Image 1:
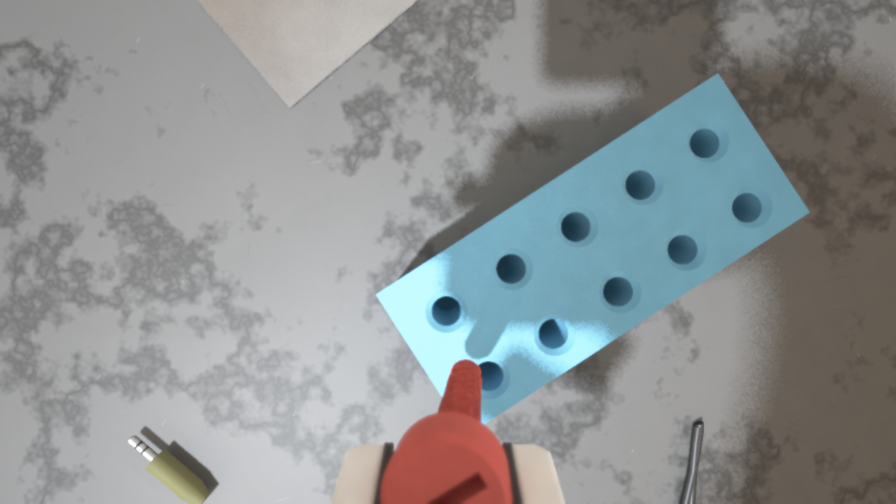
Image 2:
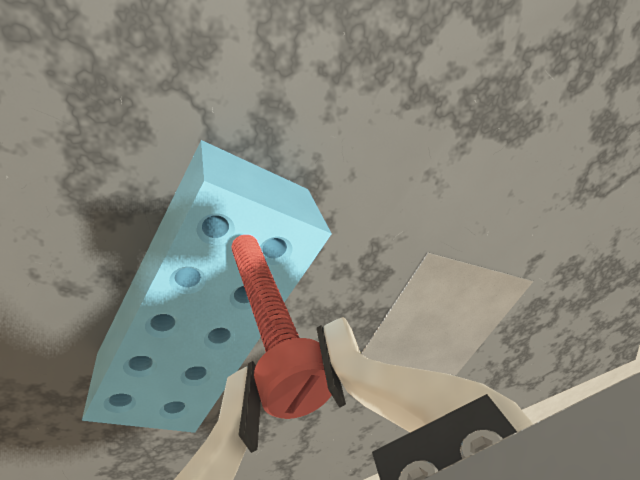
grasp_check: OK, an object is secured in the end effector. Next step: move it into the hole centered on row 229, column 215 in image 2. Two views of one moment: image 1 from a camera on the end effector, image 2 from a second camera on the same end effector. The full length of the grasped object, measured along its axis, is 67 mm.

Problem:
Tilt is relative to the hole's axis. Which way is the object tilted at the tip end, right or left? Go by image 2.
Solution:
Left
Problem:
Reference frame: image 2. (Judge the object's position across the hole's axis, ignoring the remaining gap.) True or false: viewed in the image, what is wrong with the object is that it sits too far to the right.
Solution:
True
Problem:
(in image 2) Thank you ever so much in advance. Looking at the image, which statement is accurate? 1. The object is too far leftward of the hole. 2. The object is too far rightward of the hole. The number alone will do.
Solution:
2
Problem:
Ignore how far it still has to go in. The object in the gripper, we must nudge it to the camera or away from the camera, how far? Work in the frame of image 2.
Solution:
To the camera, 0.9 mm.
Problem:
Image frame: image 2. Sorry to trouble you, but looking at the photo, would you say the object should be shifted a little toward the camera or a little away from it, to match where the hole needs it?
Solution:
toward
